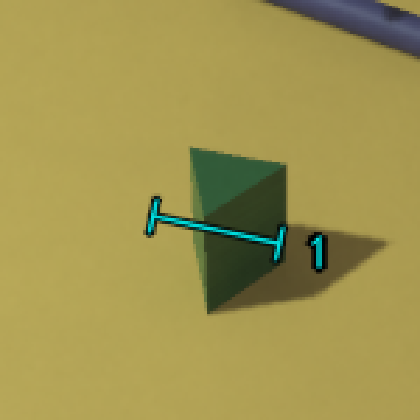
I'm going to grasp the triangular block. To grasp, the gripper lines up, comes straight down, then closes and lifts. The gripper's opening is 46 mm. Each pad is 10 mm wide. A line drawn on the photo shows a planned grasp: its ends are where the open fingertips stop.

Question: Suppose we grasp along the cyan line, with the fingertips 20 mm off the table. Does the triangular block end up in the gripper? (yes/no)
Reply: yes
